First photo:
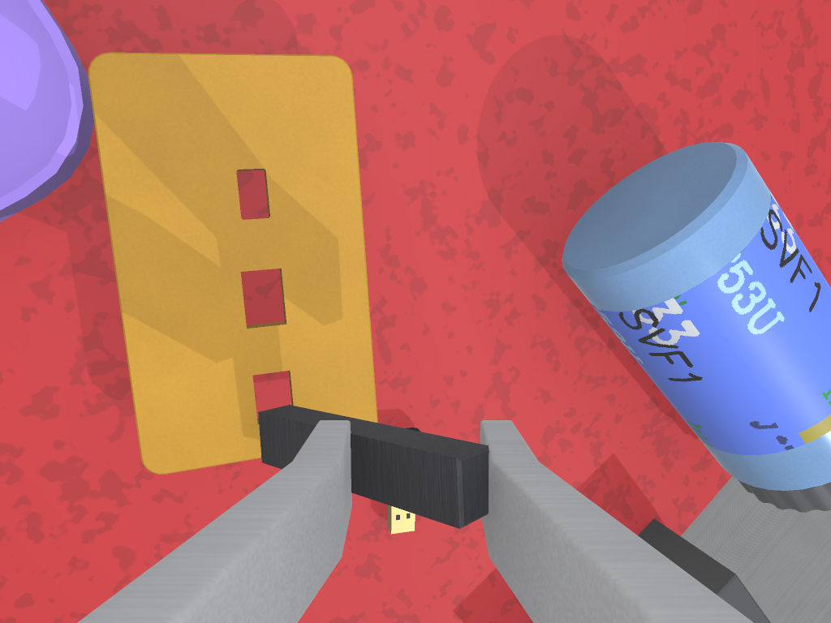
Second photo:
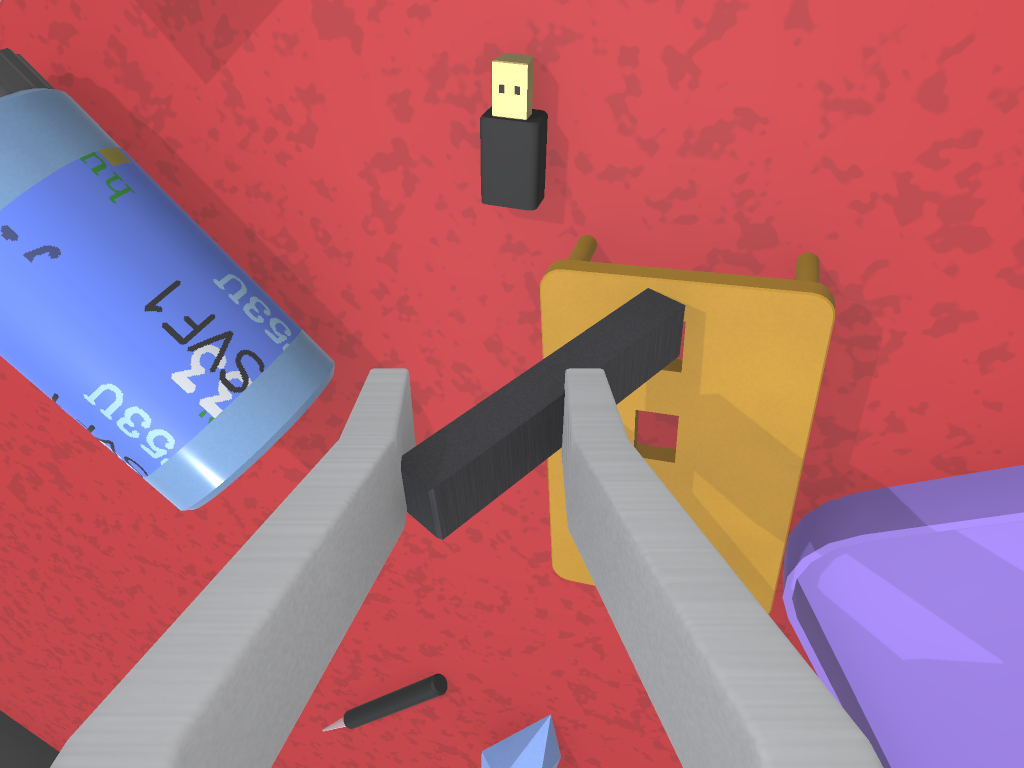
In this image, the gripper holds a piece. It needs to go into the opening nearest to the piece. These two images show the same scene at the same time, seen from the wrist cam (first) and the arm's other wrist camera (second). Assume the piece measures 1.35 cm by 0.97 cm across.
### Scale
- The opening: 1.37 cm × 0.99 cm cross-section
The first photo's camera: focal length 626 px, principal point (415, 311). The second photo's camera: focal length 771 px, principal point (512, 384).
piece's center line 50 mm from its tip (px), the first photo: (405, 467)
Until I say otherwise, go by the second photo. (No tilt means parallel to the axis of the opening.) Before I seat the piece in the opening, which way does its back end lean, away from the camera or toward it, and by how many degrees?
Away from the camera, by 9 degrees.
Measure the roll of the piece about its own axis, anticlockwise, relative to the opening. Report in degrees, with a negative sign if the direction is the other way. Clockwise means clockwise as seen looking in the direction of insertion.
-3
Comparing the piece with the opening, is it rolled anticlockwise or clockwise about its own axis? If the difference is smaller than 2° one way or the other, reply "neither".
clockwise
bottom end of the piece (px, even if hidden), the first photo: (274, 432)
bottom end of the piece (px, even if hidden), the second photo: (665, 320)
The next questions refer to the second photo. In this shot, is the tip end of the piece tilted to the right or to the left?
It's tilted to the right.
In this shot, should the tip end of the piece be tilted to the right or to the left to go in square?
It should be tilted to the left.
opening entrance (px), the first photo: (274, 397)
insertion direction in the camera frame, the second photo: [0.30, -0.58, 0.76]
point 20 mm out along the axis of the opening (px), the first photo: (281, 419)
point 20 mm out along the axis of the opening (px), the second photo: (646, 397)
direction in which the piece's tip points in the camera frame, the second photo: [0.71, -0.49, 0.50]
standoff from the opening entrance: 3.5 mm
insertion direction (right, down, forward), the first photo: [-0.30, -0.14, 0.94]
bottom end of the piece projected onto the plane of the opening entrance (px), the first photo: (273, 428)
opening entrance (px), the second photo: (661, 345)
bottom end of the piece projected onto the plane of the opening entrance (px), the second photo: (668, 312)
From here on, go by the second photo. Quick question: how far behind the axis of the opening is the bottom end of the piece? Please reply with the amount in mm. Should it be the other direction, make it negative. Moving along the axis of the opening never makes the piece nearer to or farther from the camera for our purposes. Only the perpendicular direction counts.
-8.8
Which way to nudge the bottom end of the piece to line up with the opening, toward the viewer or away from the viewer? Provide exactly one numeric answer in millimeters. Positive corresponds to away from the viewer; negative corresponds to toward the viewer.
8.8
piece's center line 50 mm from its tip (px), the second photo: (498, 442)
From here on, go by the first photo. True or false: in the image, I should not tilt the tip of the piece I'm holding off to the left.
True
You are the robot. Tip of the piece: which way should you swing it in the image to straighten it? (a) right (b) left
a
